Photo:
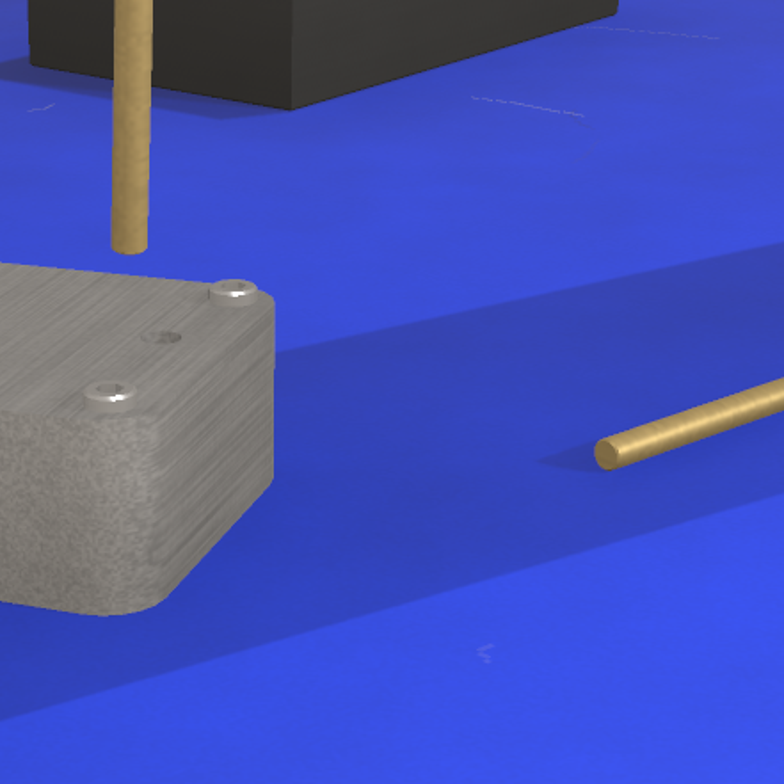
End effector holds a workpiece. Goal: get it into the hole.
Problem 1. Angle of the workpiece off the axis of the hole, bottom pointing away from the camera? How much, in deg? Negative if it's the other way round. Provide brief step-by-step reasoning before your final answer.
If it were straight, the workpiece would be seen about 74° from end-on
It's seen about 66° from end-on
Its top leans 74 - 66 = 8° toward the camera, so its bottom points away from the camera
Answer: 8

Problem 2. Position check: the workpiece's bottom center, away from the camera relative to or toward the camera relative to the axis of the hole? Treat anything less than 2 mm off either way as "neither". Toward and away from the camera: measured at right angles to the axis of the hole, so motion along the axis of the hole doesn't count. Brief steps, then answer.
Bottom at (129,248), hole at (160,337)
Gap along the axis ≈ 10.9 mm
Pushed straight in, it lands at (130,339)
Its miss has a component of 1.3 px toward the camera
Scale that way ≈ 2.75 px/mm
Offset = 1.3 / 2.75 = 0.5 mm
Answer: neither

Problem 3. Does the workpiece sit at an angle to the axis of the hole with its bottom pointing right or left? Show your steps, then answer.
Bottom at (129,248)
20 mm back along its center line: (132,79)
If it were straight, that would be at (125,73)
The difference has a component of 6.9 px right
At about 9.07 px/mm, that's 6.9 / 9.07 = 0.8 mm
Its top leans asin(0.8 / 20) = 2° that way, so its bottom points left
Answer: Left

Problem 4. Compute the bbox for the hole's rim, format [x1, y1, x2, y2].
[140, 331, 181, 344]

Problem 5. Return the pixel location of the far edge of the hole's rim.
(160,331)

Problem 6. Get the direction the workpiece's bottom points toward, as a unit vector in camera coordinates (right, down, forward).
[0.00, 0.84, 0.54]

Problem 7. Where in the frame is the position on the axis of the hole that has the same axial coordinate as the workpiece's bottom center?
(159,246)

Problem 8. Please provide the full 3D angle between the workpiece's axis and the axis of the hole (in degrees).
8°
